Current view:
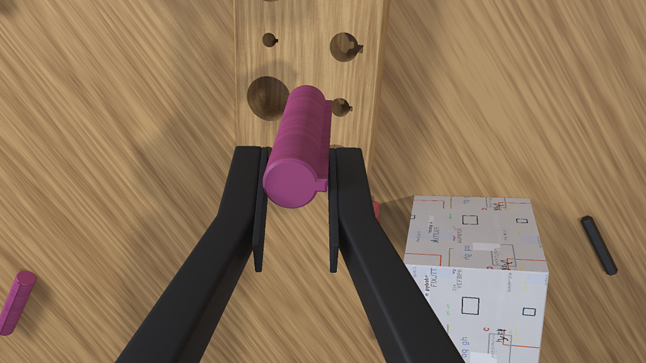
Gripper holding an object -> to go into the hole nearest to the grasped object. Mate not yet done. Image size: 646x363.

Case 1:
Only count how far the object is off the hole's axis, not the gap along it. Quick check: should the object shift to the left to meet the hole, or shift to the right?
It should shift to the left.

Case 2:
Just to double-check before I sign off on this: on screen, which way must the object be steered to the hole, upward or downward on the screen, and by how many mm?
Upward, 5.6 mm

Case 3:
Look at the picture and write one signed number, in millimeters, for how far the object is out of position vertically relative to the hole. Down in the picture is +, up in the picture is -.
+5.6 mm

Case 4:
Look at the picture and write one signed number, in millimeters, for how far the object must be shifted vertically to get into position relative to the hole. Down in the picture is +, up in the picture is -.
-5.6 mm

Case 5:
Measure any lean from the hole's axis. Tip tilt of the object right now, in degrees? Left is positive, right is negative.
+11°
